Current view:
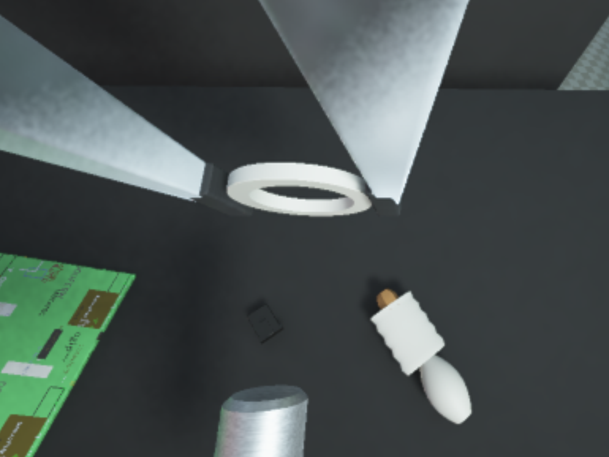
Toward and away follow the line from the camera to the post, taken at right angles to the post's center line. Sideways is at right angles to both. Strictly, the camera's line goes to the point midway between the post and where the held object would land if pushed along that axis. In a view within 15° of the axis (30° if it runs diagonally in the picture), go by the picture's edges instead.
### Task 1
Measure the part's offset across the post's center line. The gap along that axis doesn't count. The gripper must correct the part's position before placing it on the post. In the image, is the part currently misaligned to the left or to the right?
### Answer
To the right
